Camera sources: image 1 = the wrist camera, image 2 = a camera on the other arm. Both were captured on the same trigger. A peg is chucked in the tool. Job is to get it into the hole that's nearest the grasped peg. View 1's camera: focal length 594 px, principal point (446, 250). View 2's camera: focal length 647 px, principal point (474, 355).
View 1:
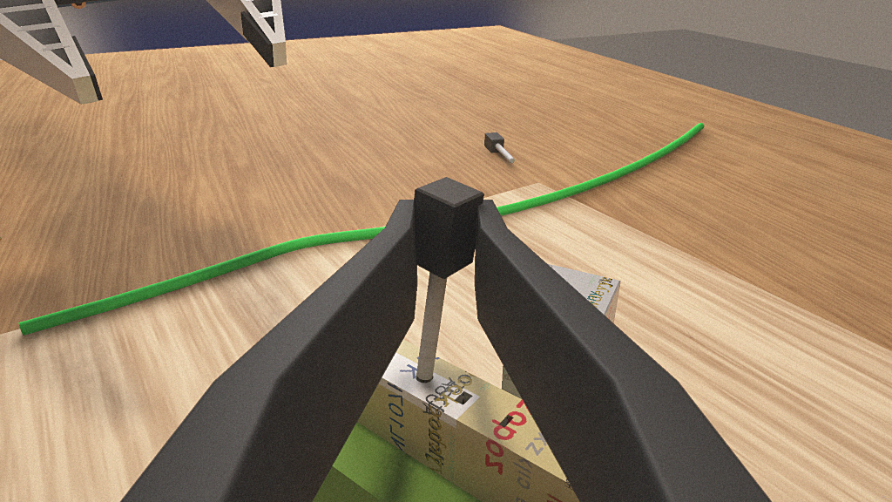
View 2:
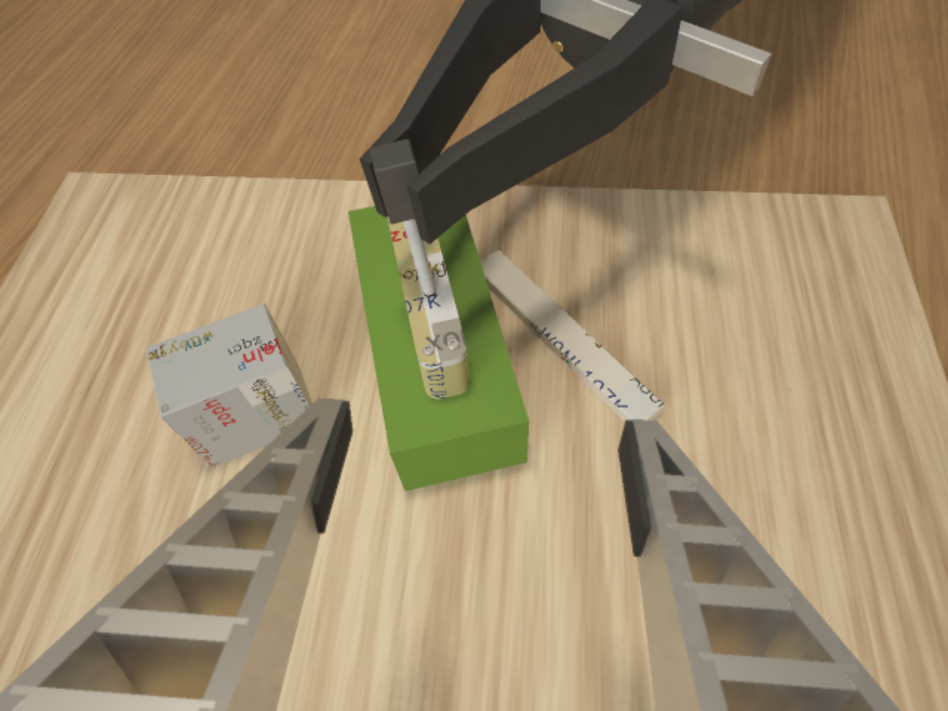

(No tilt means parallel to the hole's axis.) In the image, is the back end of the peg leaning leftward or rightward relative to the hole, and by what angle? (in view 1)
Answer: Rightward, 7°

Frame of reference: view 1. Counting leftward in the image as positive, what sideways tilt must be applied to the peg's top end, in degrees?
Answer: 7°

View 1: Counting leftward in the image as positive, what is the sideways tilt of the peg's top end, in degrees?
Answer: -7°
